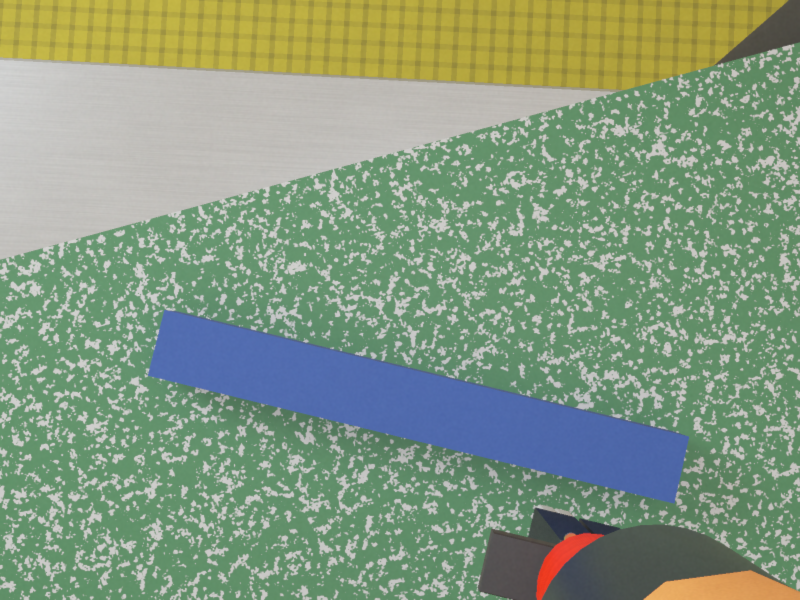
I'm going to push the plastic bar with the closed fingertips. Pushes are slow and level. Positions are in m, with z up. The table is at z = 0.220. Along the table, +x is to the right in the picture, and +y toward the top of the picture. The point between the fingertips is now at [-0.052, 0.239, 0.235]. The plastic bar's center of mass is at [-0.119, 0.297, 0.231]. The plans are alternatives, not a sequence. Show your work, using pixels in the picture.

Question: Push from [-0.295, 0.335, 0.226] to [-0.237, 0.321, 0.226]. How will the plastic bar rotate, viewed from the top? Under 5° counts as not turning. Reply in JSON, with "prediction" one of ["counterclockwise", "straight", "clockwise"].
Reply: Center of mass: [417, 404]
Path: [77, 329] to [188, 355]
Looking along the push, its line passes 0.004 m right of the center of mass.
That leaves almost no lever to turn it.
Answer: {"prediction": "straight"}

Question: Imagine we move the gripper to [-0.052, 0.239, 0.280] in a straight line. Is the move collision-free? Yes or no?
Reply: Path of the gripper's tip: [551, 521] to [570, 545]
Height above the table: 0.015 m to 0.060 m
Nothing is in the way.
Answer: Yes

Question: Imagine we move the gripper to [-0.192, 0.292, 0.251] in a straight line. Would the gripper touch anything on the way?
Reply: Path of the gripper's tip: [551, 521] to [266, 417]
Height above the table: 0.015 m to 0.031 m
Nothing is in the way.
Answer: No

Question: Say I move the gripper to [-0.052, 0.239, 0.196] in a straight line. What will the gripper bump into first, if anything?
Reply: Path of the gripper's tip: [551, 521] to [537, 504]
Height above the table: 0.015 m to -0.024 m
After 0.016 m, a finger hits the table at [547, 502].
Answer: The table
